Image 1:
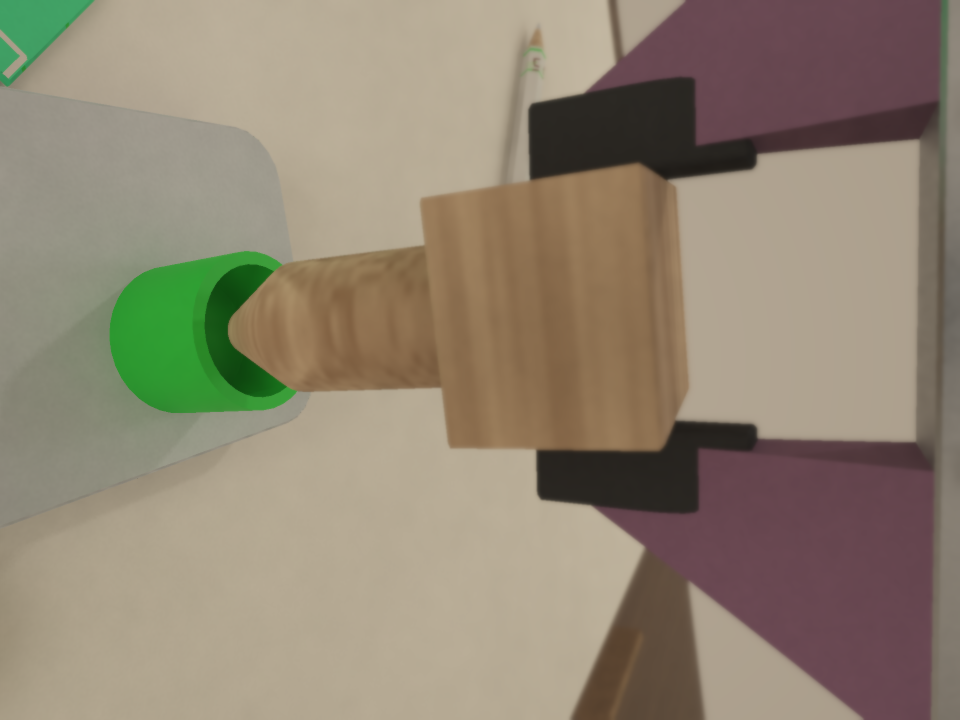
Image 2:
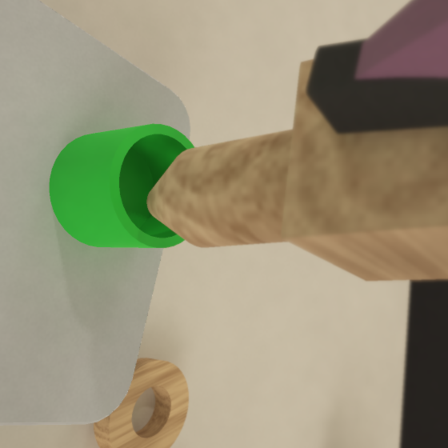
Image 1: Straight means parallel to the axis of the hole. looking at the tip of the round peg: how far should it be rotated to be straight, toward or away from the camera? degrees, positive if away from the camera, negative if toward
+4.4°
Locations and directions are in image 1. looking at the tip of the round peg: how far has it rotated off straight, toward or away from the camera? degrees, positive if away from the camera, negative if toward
-4.4°
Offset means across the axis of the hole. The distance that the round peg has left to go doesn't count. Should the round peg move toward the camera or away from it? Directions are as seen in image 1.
away
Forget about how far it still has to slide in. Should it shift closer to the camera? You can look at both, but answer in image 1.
No
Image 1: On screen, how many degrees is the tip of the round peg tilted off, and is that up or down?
1.6°, up
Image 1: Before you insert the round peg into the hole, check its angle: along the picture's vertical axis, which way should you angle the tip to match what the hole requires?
Down
